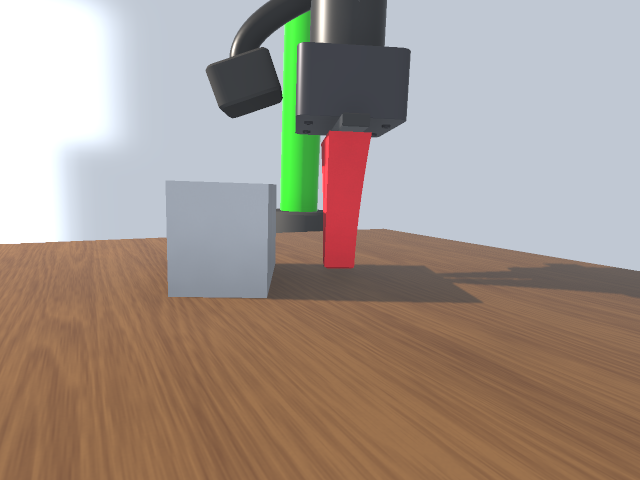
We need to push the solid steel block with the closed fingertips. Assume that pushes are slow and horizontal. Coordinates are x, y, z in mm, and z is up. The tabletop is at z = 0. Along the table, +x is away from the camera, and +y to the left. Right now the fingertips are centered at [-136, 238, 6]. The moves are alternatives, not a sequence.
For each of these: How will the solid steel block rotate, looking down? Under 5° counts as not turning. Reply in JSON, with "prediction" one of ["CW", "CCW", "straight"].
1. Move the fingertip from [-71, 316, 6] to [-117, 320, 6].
{"prediction": "CCW"}
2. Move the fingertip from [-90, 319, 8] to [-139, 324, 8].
{"prediction": "CCW"}
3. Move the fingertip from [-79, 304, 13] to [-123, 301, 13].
{"prediction": "straight"}
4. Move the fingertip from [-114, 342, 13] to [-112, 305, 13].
{"prediction": "CW"}
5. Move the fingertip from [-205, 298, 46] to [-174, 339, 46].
{"prediction": "CW"}
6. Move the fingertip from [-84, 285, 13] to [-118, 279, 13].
{"prediction": "CW"}
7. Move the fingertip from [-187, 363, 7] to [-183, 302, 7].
{"prediction": "CCW"}
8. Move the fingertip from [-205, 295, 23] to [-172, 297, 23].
{"prediction": "straight"}
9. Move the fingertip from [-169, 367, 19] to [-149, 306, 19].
{"prediction": "straight"}
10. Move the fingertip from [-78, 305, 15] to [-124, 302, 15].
{"prediction": "straight"}
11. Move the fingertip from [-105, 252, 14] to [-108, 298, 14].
{"prediction": "CCW"}
